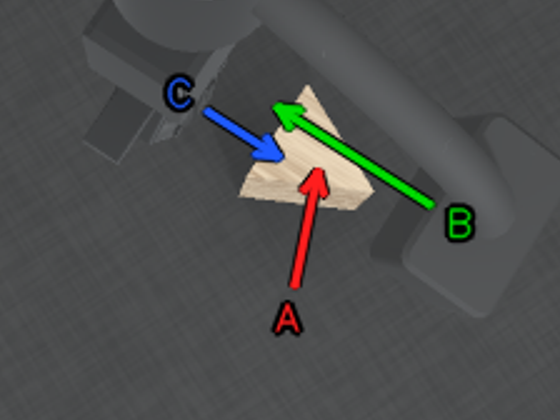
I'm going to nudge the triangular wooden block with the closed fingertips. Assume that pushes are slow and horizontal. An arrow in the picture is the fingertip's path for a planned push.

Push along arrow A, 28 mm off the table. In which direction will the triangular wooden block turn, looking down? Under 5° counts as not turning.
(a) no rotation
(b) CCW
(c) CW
b
